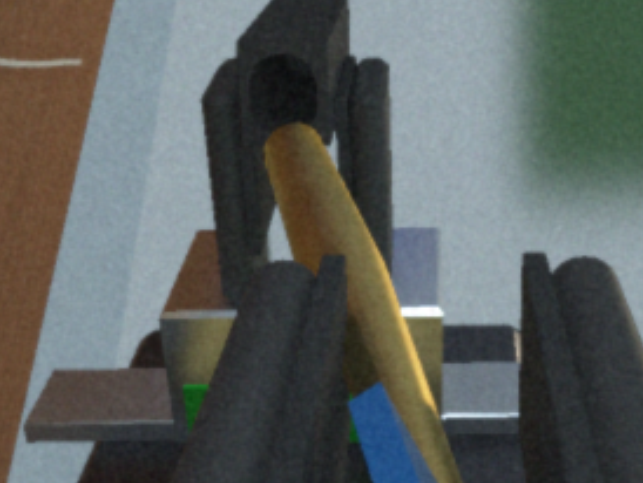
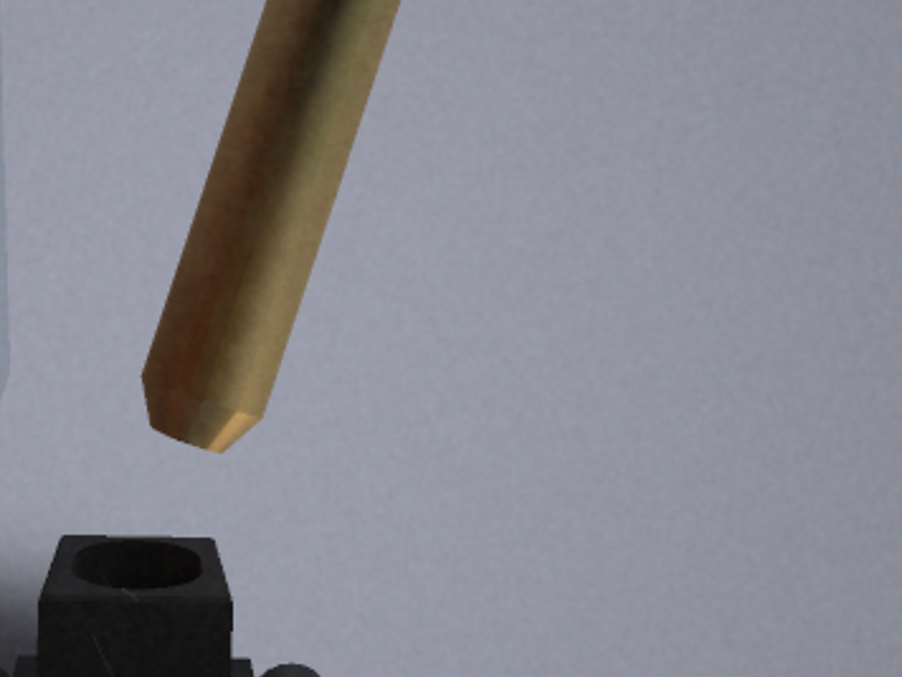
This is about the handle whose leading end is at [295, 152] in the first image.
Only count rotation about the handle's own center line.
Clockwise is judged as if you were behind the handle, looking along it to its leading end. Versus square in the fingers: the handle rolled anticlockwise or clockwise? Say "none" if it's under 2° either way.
anticlockwise
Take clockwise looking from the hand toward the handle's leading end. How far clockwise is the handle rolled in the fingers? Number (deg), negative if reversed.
-25
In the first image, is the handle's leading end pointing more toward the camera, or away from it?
away
